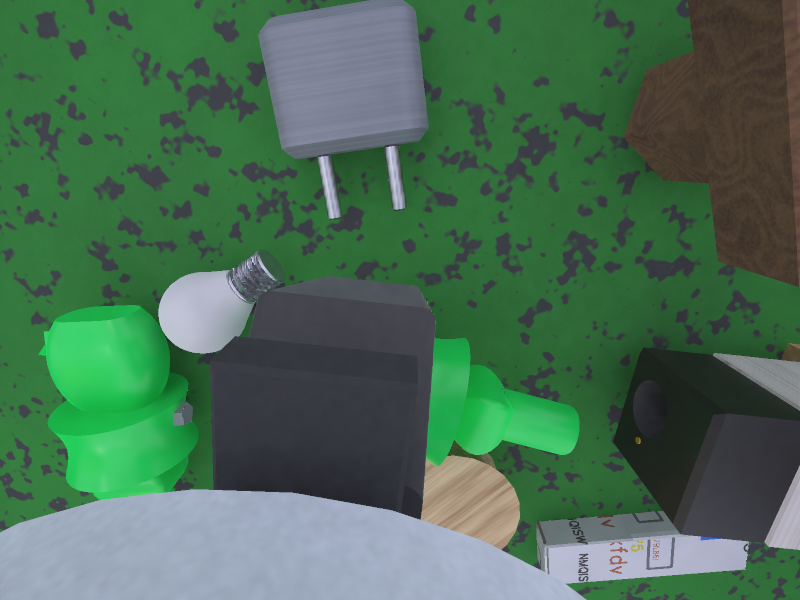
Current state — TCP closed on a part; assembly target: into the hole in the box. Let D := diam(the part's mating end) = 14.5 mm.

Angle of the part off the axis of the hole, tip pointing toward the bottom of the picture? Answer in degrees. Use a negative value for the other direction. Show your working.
Tip at (567, 430)
30 mm back along its center line: (470, 405)
If it were straight, that would be at (466, 419)
The difference has a component of 15.0 px toward the top of the picture
At about 3.51 px/mm, that's 15.0 / 3.51 = 4.3 mm
Its tail end leans asin(4.3 / 30) = 8° that way, so its tip points toward the bottom of the picture
=> +8
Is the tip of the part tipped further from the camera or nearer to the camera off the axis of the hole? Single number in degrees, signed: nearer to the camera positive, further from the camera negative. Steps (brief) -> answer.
If it were straight, the part would be seen about 67° from end-on
It's seen about 63° from end-on
Its tail end leans 67 - 63 = 4° nearer to the camera, so its tip points further from the camera
=> -4
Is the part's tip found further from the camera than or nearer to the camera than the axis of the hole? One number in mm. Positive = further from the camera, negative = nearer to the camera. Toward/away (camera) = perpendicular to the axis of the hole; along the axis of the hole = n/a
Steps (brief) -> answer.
Tip at (567, 430), hole at (648, 408)
Gap along the axis ≈ 21.6 mm
Pushed straight in, it lands at (639, 438)
Its miss has a component of 10.5 px further from the camera
Scale that way ≈ 2.02 px/mm
Offset = 10.5 / 2.02 = 5.2 mm
=> +5.2
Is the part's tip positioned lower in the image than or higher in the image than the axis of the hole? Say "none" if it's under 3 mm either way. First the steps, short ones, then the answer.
Tip at (567, 430), hole at (648, 408)
Gap along the axis ≈ 21.6 mm
Pushed straight in, it lands at (639, 438)
Its miss has a component of 30.7 px toward the bottom of the picture
Scale that way ≈ 3.53 px/mm
Offset = 30.7 / 3.53 = 8.7 mm
=> lower
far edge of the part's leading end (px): (556, 428)
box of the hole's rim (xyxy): [633, 380, 666, 437]
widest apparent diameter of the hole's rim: 58 px
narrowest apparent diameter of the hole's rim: 33 px
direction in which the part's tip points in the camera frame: [0.96, 0.26, 0.05]
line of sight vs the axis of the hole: 59°
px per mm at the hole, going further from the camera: 2.1
